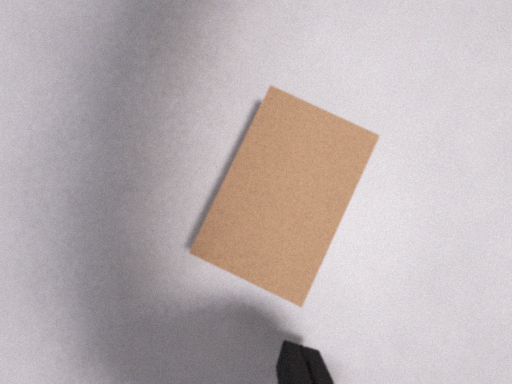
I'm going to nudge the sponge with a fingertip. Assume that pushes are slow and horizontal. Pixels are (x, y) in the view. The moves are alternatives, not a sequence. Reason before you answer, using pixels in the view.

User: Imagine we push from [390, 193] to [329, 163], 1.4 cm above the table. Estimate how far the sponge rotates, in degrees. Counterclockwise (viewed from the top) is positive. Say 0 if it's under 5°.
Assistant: Center of mass: [283, 195]
Looking along the push, its line passes 2.9 cm right of the center of mass.
Pushing on the right turns it counterclockwise.
Answer: 19

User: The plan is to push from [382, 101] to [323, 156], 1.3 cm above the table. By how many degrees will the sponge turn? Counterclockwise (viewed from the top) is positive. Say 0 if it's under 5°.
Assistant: Center of mass: [283, 195]
Looking along the push, its line passes 0.1 cm right of the center of mass.
That leaves almost no lever to turn it.
Answer: 0
